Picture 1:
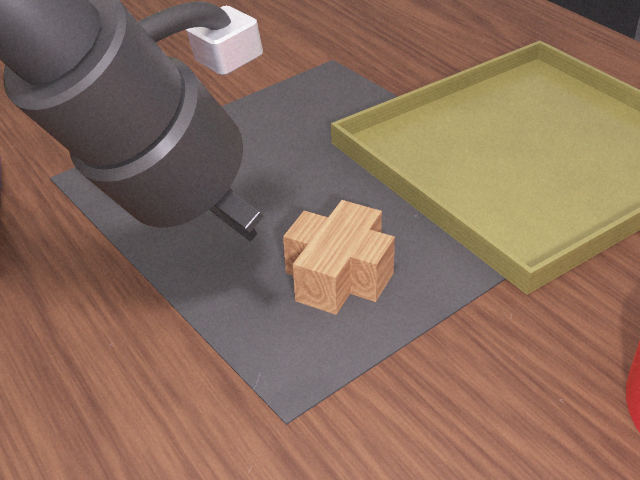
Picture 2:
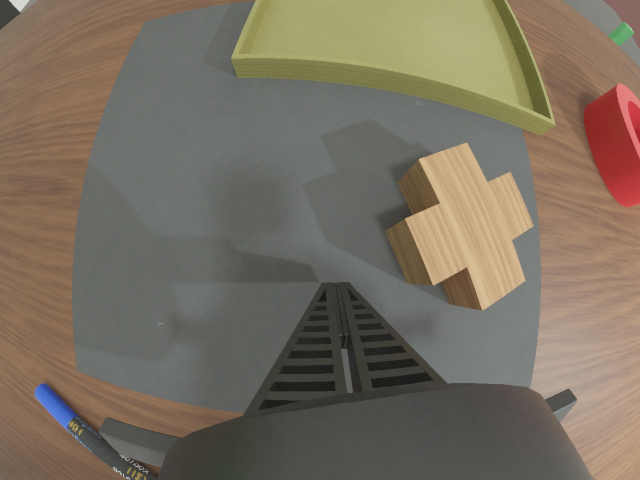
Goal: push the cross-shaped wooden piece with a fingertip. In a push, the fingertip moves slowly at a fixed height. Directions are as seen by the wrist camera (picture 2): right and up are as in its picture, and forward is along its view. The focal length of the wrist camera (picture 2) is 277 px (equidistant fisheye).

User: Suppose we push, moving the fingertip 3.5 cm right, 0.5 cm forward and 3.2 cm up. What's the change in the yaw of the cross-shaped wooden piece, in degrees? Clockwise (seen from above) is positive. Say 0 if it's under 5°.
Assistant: 10
